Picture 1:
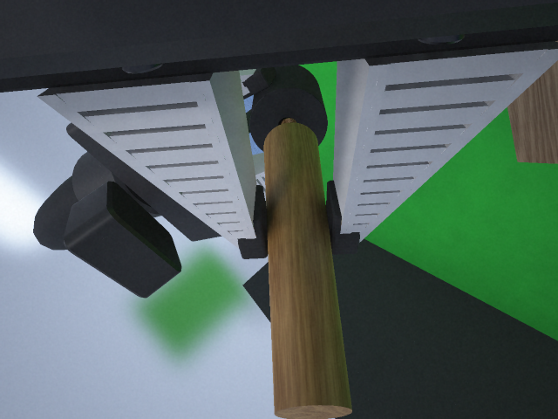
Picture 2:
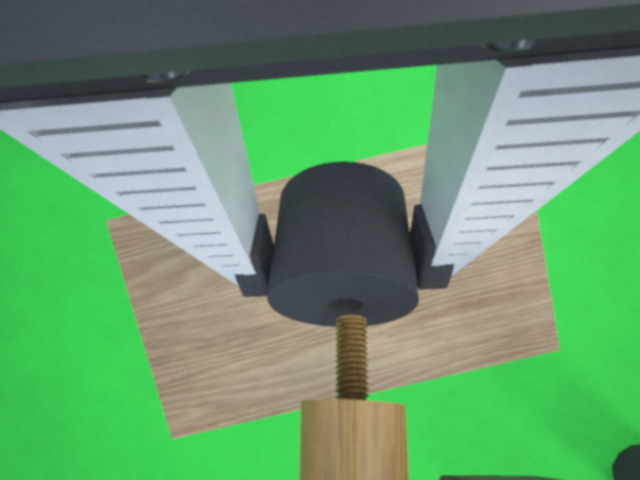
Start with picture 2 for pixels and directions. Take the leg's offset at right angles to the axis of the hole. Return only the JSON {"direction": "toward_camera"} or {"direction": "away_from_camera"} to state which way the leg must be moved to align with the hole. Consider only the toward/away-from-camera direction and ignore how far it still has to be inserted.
{"direction": "toward_camera"}

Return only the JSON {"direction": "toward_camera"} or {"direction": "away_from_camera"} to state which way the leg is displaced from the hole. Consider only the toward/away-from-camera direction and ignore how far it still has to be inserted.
{"direction": "away_from_camera"}

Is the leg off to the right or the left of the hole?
It's off to the right.

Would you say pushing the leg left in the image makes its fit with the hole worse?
No

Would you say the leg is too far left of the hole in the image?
No
